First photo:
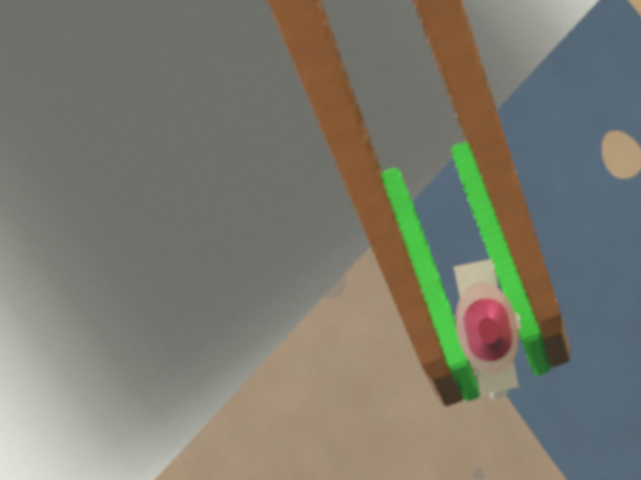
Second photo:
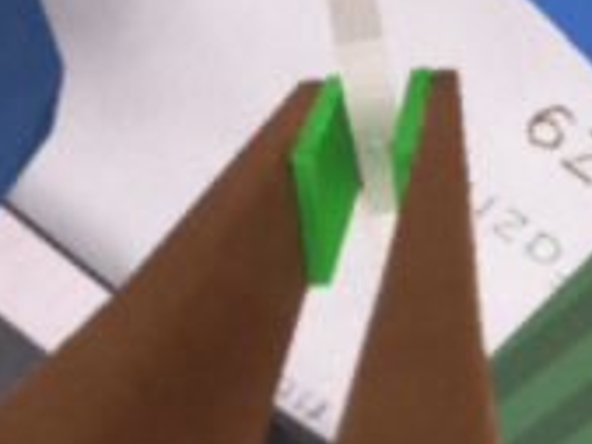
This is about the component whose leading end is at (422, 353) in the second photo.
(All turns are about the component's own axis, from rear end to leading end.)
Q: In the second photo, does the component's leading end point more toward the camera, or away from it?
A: away

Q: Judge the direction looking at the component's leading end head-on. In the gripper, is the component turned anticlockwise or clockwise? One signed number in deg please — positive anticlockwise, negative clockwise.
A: -9

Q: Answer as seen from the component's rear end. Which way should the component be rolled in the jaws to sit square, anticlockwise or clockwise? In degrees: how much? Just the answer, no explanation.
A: 9° clockwise

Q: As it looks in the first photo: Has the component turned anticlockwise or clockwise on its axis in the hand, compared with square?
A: clockwise
